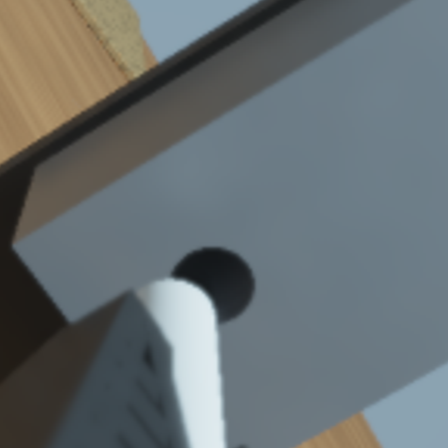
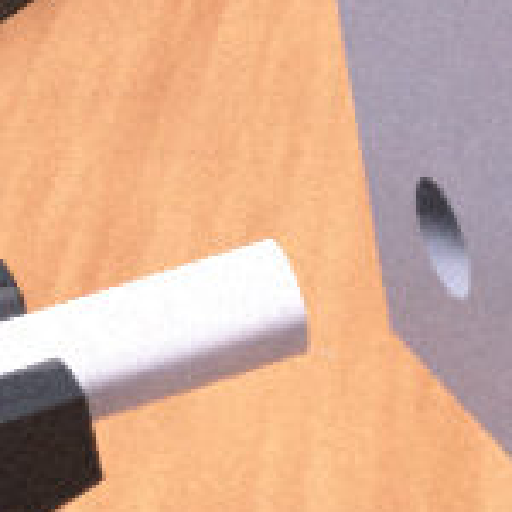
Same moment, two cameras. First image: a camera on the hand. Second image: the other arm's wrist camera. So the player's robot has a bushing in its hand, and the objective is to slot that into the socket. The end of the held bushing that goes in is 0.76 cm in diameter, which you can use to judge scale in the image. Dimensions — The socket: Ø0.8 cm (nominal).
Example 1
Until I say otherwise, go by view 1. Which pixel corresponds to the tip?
[169, 320]
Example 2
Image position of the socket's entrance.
[211, 286]
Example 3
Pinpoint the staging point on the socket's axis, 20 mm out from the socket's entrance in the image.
[219, 394]
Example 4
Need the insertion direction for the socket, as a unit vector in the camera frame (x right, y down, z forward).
[0.02, -0.36, 0.93]
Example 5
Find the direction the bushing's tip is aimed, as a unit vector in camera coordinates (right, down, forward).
[0.02, -0.36, 0.93]
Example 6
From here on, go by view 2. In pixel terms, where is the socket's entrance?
[442, 237]
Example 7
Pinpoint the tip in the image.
[286, 297]
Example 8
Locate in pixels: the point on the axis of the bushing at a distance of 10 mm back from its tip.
[140, 343]
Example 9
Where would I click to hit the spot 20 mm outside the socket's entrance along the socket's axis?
[146, 330]
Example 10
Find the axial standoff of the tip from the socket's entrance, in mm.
10
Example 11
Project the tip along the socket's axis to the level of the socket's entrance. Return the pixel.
[427, 252]
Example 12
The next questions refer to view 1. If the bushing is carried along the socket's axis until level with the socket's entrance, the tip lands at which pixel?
[169, 272]
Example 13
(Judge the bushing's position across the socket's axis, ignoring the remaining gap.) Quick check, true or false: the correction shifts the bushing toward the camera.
False
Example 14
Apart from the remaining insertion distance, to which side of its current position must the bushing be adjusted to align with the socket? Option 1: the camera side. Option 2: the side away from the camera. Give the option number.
2
